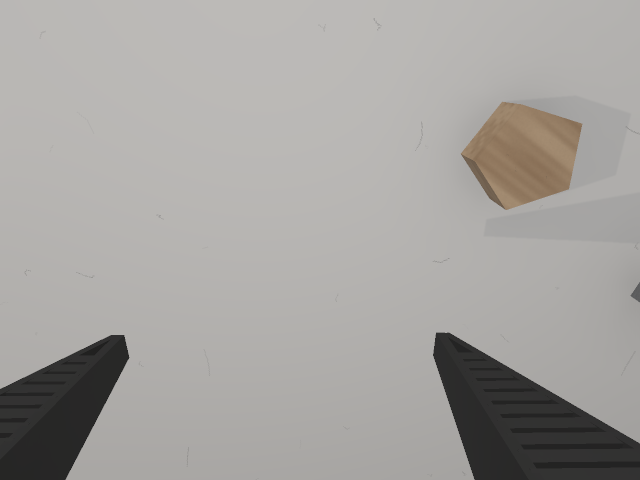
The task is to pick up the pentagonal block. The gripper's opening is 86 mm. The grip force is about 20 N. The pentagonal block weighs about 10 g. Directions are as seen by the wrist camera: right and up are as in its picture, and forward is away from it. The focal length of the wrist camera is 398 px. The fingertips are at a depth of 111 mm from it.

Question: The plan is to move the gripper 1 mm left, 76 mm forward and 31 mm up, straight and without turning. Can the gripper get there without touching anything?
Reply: No
